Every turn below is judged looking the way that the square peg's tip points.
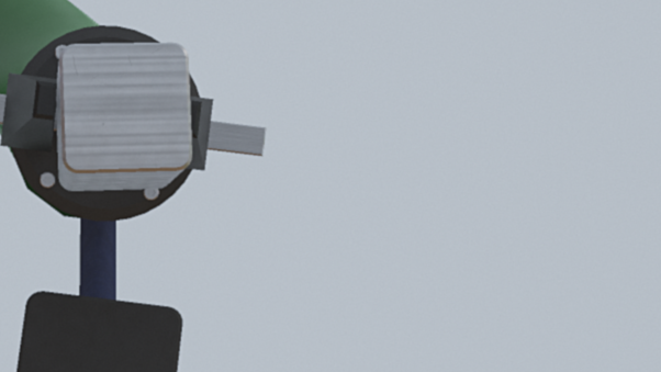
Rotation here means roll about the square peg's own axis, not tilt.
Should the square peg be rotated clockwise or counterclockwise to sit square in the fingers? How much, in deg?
Counterclockwise, 9 degrees
